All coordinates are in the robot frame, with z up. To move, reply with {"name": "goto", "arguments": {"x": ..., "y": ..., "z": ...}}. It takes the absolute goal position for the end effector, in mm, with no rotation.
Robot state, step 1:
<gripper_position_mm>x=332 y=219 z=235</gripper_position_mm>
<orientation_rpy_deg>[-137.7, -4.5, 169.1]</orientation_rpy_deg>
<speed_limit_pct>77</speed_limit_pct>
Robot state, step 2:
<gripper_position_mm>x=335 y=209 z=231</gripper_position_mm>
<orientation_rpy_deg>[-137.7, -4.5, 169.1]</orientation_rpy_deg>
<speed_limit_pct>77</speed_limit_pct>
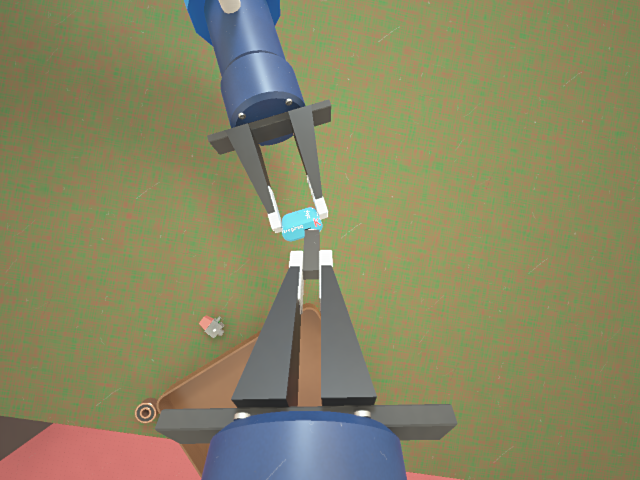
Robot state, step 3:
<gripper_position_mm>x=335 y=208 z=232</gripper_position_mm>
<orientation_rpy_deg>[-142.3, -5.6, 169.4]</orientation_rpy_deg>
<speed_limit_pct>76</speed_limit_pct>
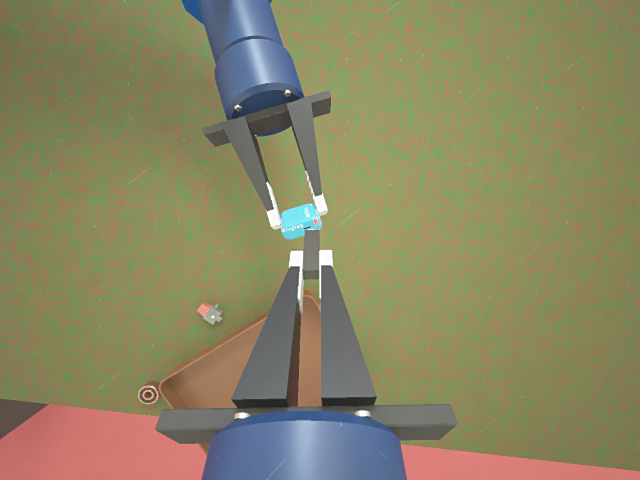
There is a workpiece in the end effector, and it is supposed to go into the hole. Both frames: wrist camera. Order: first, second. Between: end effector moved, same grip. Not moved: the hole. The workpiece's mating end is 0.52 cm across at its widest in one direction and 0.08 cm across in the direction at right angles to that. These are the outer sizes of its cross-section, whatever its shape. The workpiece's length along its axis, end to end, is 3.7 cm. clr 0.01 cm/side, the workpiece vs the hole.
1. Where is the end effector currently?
x=335 y=208 z=232
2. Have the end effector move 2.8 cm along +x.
{"name": "goto", "arguments": {"x": 363, "y": 208, "z": 232}}
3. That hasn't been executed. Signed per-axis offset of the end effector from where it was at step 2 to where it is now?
x=0 y=-1 z=1
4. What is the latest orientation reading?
[-142.3, -5.6, 169.4]
